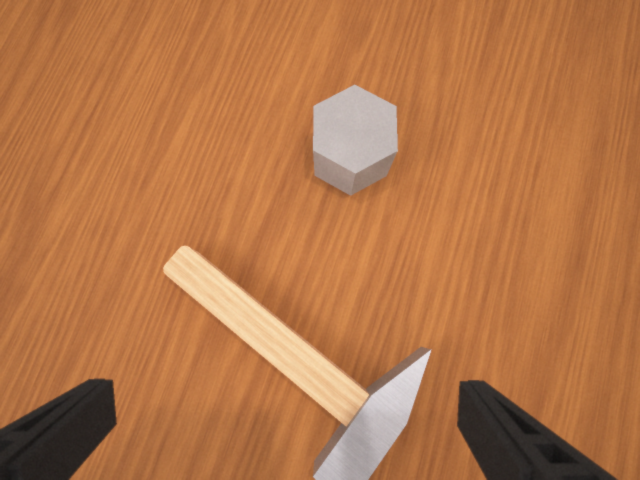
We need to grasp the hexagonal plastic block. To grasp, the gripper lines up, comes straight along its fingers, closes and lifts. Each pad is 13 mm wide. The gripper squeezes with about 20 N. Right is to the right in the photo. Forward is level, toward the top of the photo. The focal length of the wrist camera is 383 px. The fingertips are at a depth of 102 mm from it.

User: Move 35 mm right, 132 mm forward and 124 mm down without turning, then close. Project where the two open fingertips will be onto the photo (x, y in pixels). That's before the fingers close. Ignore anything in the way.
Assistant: (292, 146) and (431, 146)

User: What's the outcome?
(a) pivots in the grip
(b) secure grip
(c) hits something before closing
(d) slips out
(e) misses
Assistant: b

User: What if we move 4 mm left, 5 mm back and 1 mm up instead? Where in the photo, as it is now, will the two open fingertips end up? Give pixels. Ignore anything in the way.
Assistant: (95, 421) and (442, 423)

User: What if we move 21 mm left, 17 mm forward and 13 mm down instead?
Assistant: (75, 335) and (370, 336)
